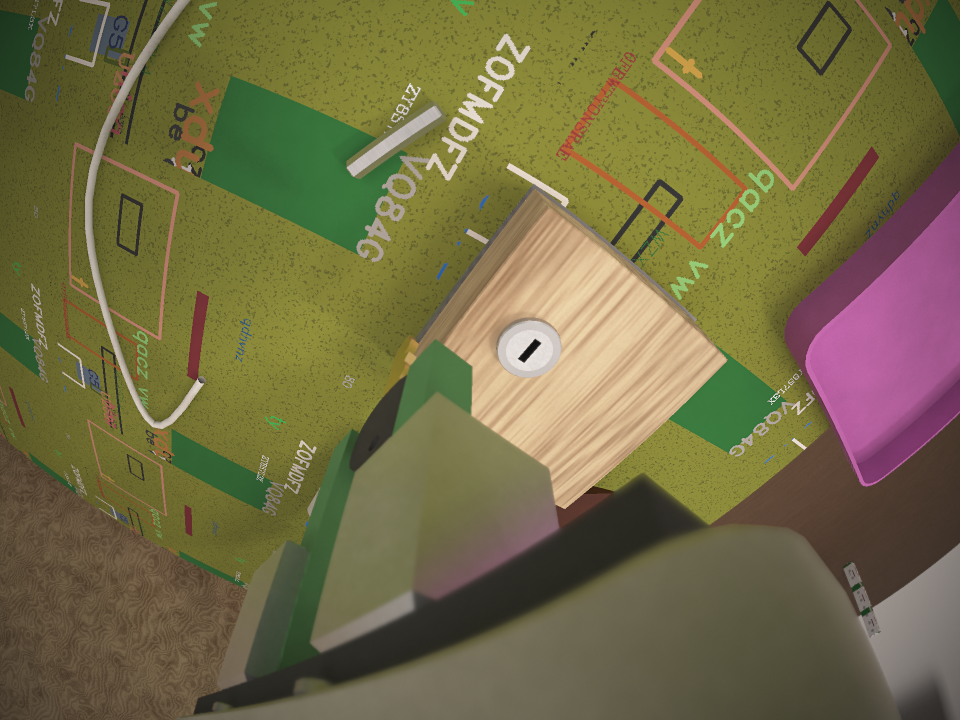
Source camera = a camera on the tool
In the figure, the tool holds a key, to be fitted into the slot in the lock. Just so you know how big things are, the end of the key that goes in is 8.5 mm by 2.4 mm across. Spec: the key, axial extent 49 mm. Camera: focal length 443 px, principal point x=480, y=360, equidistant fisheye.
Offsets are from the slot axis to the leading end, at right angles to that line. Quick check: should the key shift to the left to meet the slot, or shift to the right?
It should shift to the right.

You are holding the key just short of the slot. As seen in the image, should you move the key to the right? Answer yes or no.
Yes

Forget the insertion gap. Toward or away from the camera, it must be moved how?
Away from the camera

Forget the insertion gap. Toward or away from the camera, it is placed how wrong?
Too much toward the camera

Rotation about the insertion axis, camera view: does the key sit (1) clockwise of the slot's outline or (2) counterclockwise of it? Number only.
1

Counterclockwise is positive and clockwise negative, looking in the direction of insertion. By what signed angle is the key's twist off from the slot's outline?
-6°

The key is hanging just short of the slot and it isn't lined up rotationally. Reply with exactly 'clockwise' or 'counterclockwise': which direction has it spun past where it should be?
clockwise
